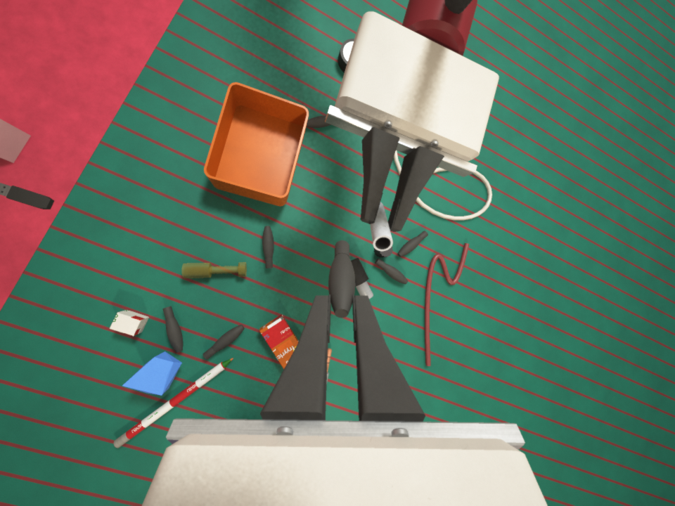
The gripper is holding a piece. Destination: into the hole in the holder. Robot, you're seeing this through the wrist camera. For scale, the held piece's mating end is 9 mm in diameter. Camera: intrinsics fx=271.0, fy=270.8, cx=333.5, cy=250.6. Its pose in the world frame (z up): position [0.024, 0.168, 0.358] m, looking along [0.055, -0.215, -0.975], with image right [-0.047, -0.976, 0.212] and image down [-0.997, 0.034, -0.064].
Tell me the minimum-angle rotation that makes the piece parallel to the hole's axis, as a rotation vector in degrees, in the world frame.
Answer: [0, 0, 0]
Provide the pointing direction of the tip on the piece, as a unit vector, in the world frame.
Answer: [0.65, -0.22, -0.72]
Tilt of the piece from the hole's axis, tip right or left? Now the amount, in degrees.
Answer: 0.5° right
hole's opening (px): (382, 243)
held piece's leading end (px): (342, 245)
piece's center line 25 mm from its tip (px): (341, 273)
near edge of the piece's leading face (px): (341, 240)
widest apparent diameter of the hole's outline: 16 px
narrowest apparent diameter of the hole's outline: 12 px
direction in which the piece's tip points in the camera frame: [0.03, -0.61, 0.79]
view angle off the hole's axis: 37.4°
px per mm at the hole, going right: 1.6
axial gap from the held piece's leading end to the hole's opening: 2 mm
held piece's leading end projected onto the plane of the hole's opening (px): (342, 244)
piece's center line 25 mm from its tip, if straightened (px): (342, 273)
